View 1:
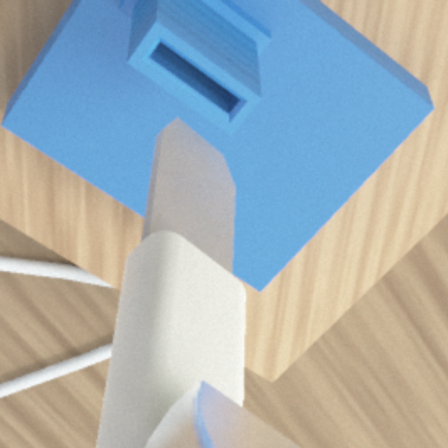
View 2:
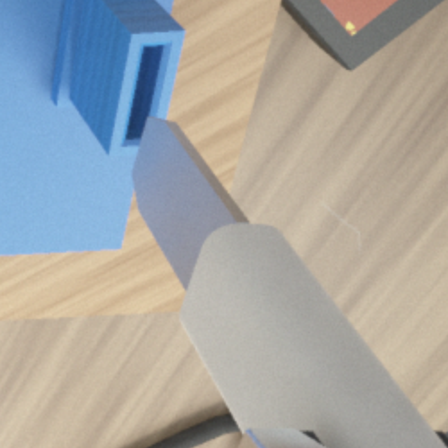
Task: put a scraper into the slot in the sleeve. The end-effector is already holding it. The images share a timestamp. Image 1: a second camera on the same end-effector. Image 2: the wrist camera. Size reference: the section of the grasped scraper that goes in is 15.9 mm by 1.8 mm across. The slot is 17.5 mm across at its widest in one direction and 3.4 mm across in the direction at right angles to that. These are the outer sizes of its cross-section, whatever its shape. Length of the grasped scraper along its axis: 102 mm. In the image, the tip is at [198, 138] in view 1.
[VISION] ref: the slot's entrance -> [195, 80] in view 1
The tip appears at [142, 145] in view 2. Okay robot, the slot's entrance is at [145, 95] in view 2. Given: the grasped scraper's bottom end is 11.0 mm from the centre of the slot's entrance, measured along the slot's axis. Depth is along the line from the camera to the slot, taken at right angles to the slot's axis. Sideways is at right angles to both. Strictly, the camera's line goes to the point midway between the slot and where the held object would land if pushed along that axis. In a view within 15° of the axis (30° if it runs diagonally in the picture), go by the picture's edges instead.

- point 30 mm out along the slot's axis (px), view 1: [194, 165]

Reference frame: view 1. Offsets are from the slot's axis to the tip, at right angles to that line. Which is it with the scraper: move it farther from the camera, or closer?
Move it closer to the camera, 5.1 mm.

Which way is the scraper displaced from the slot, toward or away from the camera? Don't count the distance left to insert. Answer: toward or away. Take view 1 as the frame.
away

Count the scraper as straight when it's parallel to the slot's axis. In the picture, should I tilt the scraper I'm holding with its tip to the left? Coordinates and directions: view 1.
Yes

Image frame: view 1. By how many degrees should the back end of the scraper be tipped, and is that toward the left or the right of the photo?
3°, toward the right.
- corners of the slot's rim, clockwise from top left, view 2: [145, 48], [166, 46], [146, 140], [126, 142]
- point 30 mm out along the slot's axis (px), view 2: [215, 180]

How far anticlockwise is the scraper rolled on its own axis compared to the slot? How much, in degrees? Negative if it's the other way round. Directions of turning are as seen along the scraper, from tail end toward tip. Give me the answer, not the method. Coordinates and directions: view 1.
-5

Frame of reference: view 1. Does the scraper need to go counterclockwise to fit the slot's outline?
Yes
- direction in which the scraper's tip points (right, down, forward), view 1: [0.08, -0.73, 0.68]

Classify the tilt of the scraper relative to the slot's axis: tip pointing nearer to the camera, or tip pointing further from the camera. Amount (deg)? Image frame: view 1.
2° nearer
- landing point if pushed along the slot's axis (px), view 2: [120, 116]
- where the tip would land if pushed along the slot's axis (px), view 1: [198, 108]
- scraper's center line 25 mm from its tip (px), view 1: [191, 219]
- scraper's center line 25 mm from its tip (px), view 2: [191, 221]

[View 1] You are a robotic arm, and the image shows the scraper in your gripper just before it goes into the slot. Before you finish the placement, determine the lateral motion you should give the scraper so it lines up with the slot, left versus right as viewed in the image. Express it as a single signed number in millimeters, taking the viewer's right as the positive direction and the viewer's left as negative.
-0.7 mm

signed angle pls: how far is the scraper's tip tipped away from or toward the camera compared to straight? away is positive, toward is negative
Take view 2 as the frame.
+3°
